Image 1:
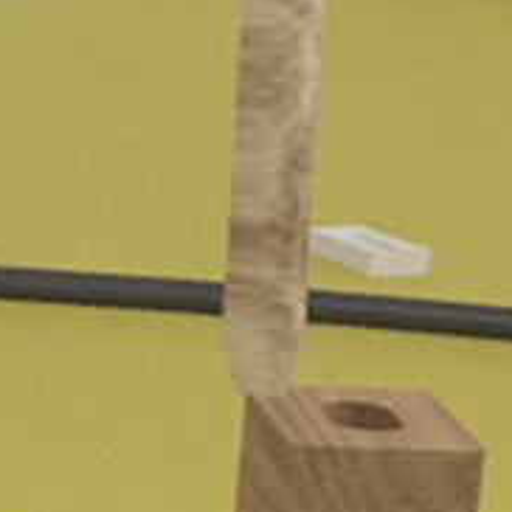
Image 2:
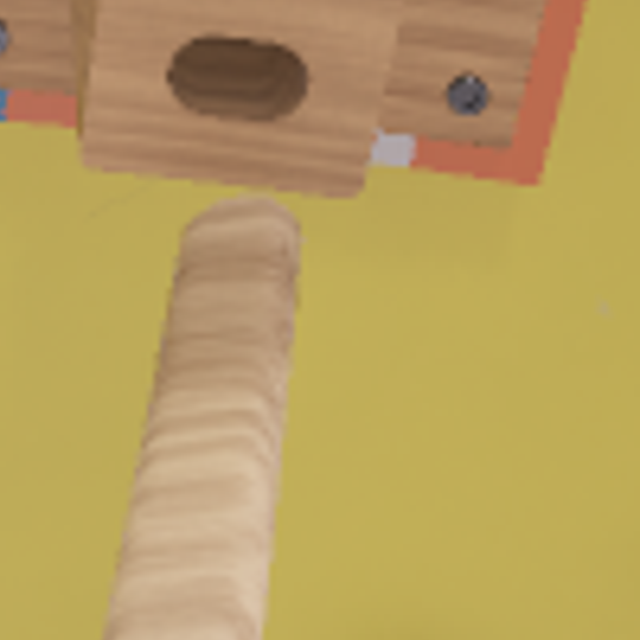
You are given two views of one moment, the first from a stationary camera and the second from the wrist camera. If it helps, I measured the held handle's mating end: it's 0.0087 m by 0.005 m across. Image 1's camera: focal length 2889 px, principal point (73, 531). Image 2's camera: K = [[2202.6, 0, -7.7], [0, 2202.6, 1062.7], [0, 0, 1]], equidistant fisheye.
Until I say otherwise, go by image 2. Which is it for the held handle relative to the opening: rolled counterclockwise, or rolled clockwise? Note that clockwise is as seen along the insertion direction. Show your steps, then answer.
Across its leading end, its midline runs from (210, 219) to (280, 209)
Matched to the opening, that would run from (210, 207) to (280, 220)
So it's rolled about 21° counterclockwise
So: counterclockwise
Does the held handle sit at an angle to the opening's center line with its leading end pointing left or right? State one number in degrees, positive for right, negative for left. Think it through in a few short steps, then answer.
Leading end at (245, 214)
30 mm back along its center line: (214, 423)
If it were straight, that would be at (285, 433)
The difference has a component of 67.5 px left
At about 16.14 px/mm, that's 67.5 / 16.14 = 4.2 mm
Its back end leans asin(4.2 / 30) = 8° that way, so its leading end points right
So: 8
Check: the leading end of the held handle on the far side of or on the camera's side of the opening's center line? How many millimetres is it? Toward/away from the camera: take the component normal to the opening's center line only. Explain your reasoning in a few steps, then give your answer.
Image 2: leading end at (245, 214), opening at (238, 78)
Image 1: leading end at (258, 393), opening at (362, 416)
Let g be the gap along the axis, d the offset away from image 2's camera, and s the offset to the right in image 2
s ≈ -1.4 mm
In image 2 it looks 9.9 mm out along the axis: 0.41 g + 0.91 d + 0.01 s = 9.9
In image 1 it looks 1.0 mm out along the axis: 0.97 g - 0.14 d - 0.2 s = 1.0
Solving: g = 2.2 mm, d = 9.9 mm
So: far side, 9.9 mm
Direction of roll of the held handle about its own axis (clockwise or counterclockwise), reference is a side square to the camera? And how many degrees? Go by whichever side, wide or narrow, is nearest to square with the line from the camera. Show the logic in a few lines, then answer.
Across its leading end, its midline runs from (210, 219) to (280, 209)
Square to the camera, that would run from (210, 208) to (280, 219)
So it's rolled about 19° counterclockwise
So: counterclockwise, 19 degrees
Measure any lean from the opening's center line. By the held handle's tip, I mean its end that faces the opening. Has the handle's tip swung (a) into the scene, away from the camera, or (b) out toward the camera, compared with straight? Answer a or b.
a
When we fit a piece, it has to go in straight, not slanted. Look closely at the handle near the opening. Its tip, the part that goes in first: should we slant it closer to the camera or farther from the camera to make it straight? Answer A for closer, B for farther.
A
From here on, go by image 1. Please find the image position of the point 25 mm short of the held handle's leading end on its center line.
(276, 102)
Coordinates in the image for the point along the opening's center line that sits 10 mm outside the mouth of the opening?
(374, 305)
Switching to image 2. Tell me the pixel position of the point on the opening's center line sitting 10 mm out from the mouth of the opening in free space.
(250, 137)
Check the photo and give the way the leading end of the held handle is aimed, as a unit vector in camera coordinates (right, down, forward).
[0.16, -0.74, 0.66]
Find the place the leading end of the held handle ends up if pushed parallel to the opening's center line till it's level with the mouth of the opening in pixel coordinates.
(242, 201)
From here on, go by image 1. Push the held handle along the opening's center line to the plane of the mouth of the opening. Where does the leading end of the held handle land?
(256, 417)
